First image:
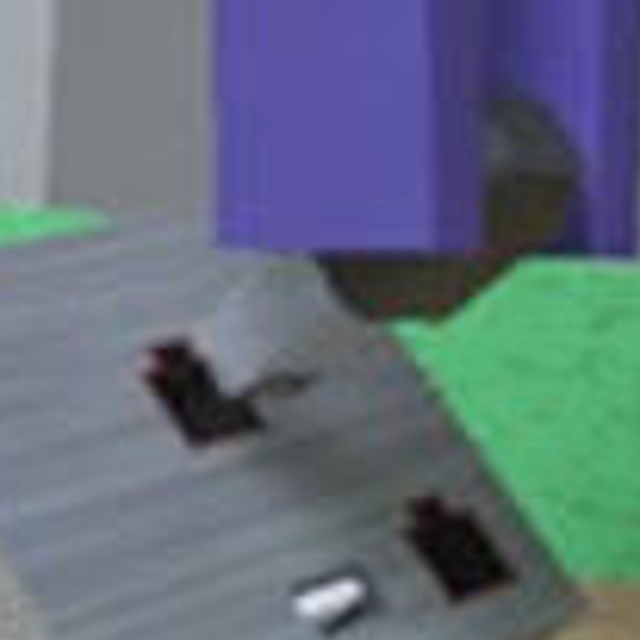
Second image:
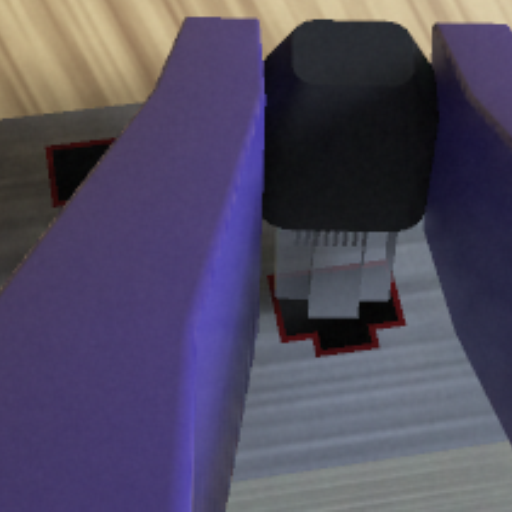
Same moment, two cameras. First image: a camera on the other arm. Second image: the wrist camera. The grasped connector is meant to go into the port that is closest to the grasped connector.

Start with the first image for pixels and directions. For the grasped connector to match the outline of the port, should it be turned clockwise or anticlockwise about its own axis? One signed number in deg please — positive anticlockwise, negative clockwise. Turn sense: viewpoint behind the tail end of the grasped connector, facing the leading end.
+10.1

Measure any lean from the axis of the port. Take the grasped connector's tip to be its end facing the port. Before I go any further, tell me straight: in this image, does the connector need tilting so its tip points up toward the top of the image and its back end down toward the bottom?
No

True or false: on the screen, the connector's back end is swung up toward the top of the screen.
False

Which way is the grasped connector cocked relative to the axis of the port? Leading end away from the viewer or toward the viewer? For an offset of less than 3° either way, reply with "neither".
neither
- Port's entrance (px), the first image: (204, 401)
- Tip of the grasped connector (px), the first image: (249, 365)
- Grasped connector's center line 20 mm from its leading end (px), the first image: (411, 233)
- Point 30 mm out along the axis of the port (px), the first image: (440, 189)
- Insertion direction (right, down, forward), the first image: [-0.63, 0.65, 0.43]
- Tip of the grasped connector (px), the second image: (331, 274)
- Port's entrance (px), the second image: (335, 300)
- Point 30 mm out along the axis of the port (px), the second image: (355, 129)
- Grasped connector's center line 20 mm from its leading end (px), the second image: (342, 153)
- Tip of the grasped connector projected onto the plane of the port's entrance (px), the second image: (328, 300)
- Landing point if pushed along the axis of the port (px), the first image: (210, 400)
